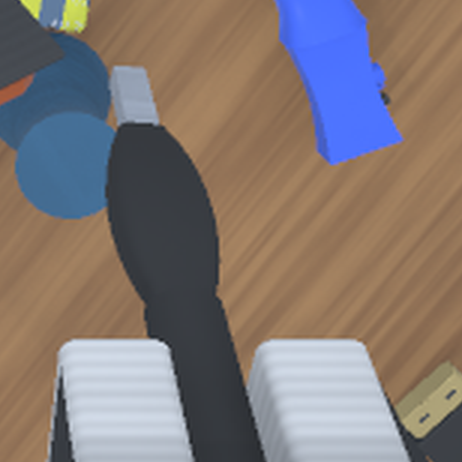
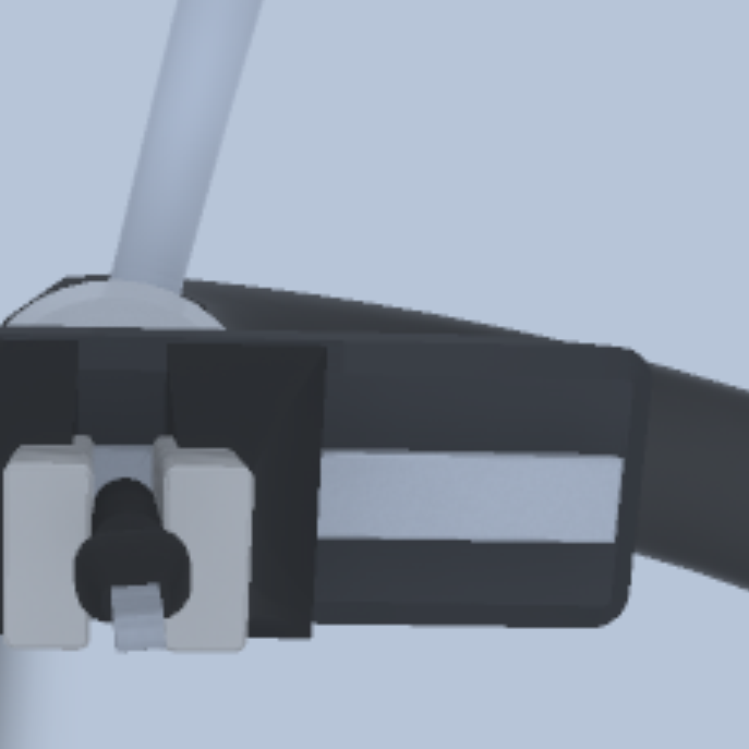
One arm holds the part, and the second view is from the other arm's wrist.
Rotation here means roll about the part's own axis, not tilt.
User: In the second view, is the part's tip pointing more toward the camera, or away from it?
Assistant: Toward
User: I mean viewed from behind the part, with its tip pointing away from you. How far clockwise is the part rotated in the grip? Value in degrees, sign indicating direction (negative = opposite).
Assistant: 6
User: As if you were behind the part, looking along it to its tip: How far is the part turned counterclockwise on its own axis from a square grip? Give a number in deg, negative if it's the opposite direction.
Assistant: -6
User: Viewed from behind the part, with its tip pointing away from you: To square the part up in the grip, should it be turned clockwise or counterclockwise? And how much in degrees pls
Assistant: Counterclockwise, 6°
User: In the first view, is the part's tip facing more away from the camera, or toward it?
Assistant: Away
